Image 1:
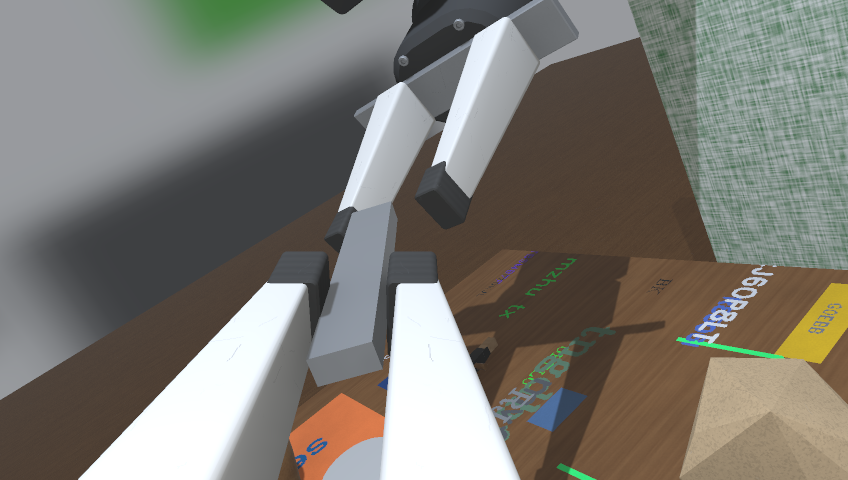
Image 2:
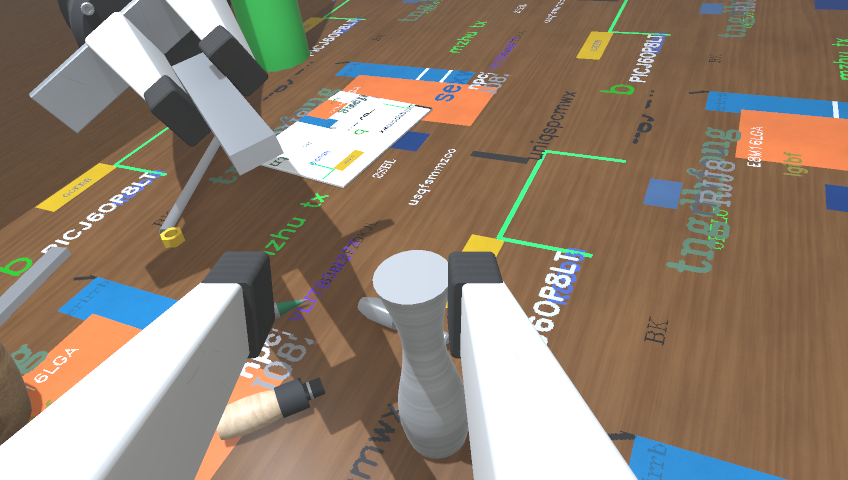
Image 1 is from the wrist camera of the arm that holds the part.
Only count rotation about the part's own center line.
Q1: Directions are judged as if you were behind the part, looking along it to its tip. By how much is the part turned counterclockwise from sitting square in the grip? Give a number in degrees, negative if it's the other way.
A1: +18
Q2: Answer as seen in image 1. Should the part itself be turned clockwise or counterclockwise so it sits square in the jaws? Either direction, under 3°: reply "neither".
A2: Clockwise
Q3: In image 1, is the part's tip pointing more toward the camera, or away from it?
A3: Away
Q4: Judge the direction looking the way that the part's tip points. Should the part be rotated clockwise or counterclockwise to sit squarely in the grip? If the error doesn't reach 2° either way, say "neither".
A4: Clockwise
